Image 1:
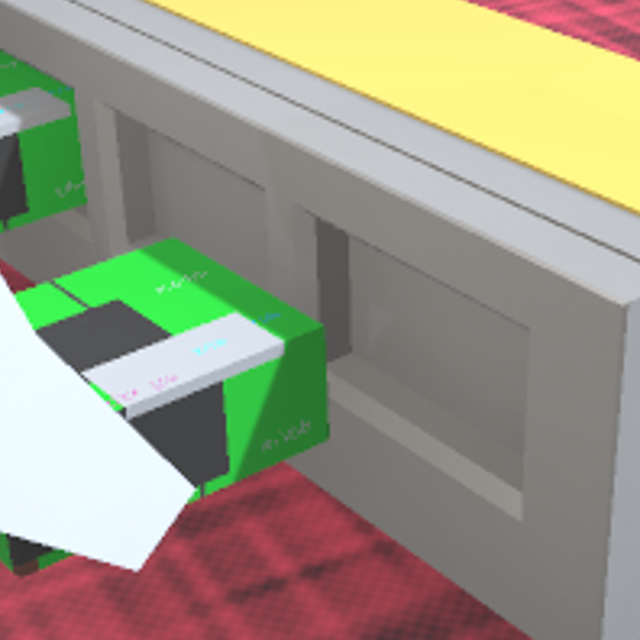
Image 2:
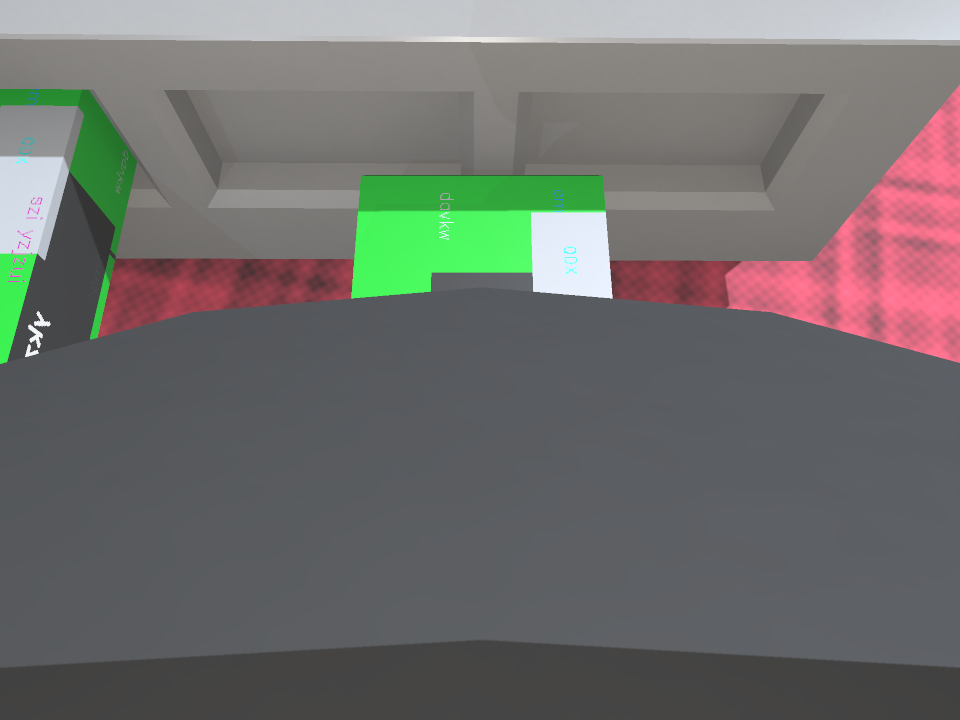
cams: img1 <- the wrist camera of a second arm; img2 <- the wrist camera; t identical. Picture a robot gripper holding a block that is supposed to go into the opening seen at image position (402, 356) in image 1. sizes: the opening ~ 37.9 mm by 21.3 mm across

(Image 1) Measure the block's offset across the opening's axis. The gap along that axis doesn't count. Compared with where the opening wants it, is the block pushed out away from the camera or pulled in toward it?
Pushed out

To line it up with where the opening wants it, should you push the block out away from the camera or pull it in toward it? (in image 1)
Pull in

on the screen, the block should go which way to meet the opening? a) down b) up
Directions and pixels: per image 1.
a

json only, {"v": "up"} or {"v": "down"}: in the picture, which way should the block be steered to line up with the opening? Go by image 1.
{"v": "down"}
